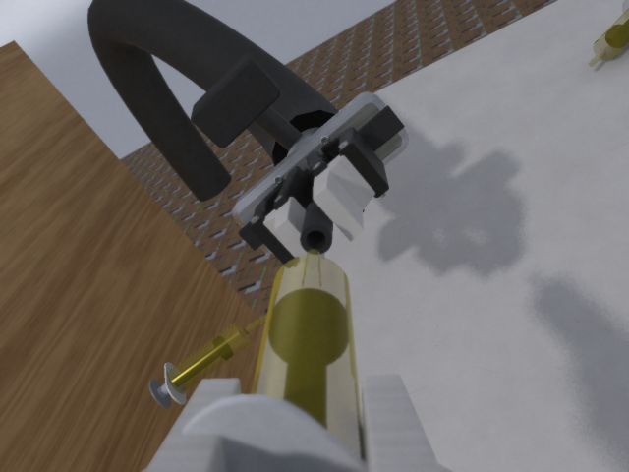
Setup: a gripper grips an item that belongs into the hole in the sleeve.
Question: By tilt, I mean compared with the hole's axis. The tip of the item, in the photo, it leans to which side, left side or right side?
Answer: left

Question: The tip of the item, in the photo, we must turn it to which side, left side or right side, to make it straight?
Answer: right

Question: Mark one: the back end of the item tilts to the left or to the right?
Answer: right

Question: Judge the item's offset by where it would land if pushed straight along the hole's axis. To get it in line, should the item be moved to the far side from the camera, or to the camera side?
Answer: To the far side from the camera, 4.1 mm.
